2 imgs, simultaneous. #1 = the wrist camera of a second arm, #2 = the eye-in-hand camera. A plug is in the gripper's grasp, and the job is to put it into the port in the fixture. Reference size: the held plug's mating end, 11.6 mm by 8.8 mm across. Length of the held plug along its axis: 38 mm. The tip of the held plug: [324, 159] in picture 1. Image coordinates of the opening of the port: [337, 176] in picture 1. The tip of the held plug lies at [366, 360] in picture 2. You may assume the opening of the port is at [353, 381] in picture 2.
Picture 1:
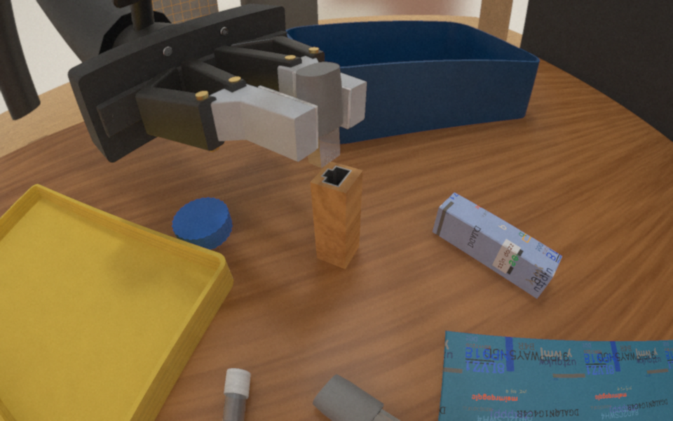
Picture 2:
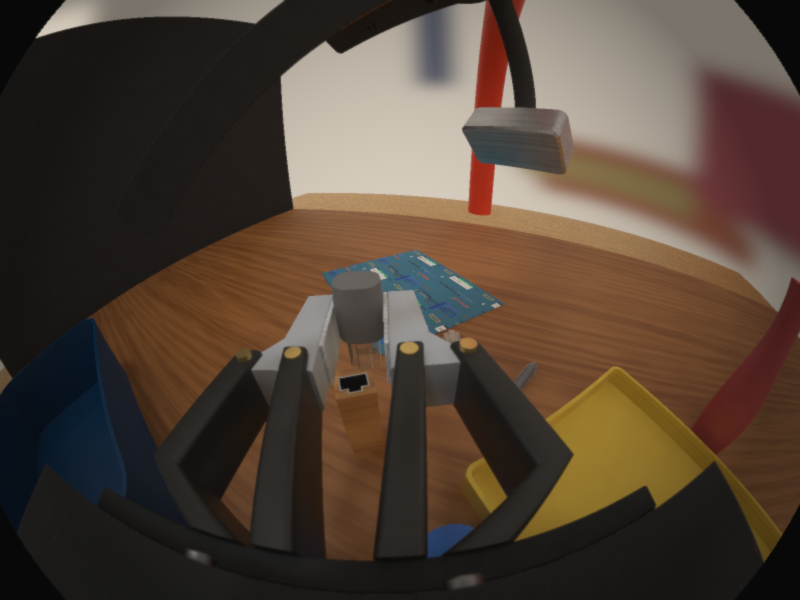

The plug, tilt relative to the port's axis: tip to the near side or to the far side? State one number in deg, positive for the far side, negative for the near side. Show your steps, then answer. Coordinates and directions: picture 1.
If it were straight, the plug would be seen about 55° from end-on
It's seen about 57° from end-on
Its tail end leans 57 - 55 = 2° to the far side, so its tip points to the near side
=> -2
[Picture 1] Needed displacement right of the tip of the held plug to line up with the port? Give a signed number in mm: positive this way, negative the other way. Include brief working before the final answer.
Tip at [324, 159], port at [337, 176]
Gap along the axis ≈ 12.8 mm
Pushed straight in, it lands at [325, 184]
Its miss has a component of 11.5 px left
Scale that way ≈ 2.34 px/mm
Offset = 11.5 / 2.34 = 4.9 mm
=> 4.9
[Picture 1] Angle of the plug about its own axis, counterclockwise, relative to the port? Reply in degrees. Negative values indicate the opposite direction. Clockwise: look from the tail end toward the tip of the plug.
-12
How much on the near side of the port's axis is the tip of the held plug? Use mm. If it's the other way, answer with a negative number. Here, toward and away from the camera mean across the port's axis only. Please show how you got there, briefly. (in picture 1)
Picture 1: tip at [324, 159], port at [337, 176]
Picture 2: tip at [366, 360], port at [353, 381]
Let g be the gap along the axis, d the offset away from picture 1's camera, and s the offset to the right in picture 1
s ≈ -4.9 mm
In picture 1 it looks 6.8 mm out along the axis: 0.79 g + 0.61 d + 0.01 s = 6.8
In picture 2 it looks 7.0 mm across the axis (right is positive): -0.88 d - 0.47 s = 7.0
Solving: g = 12.8 mm, d = -5.3 mm
=> 5.3
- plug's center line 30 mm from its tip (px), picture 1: [319, 88]
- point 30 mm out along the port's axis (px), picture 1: [335, 114]
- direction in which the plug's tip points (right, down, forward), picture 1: [0.04, 0.74, 0.67]
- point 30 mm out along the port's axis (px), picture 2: [342, 327]
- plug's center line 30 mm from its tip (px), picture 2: [358, 299]
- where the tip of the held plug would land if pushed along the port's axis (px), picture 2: [369, 381]
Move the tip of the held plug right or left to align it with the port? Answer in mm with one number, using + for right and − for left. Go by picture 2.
-7.1
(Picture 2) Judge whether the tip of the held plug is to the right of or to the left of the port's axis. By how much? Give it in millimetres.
right, 7.1 mm
